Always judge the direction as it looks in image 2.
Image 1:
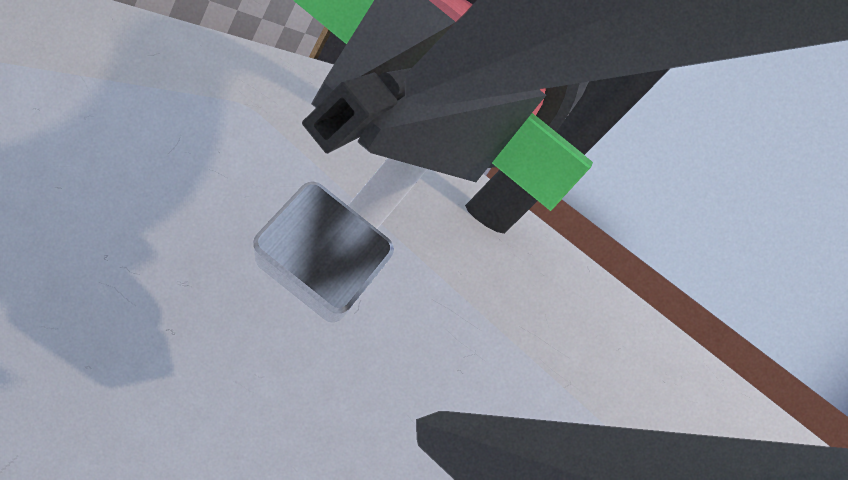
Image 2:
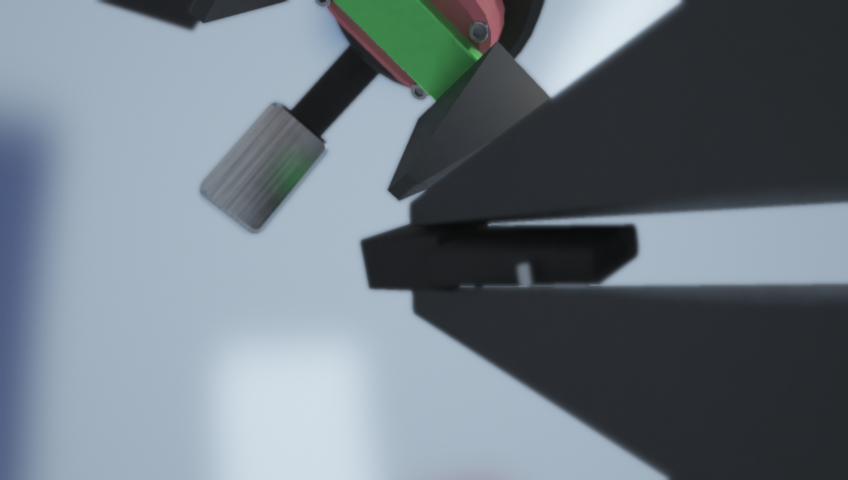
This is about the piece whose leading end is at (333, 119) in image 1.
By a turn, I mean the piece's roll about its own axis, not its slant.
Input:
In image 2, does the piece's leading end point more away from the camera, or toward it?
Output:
away
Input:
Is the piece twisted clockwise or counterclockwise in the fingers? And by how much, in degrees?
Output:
14 degrees counterclockwise
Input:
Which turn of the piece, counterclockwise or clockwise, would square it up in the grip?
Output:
clockwise
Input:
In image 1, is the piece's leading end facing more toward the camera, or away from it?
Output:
toward
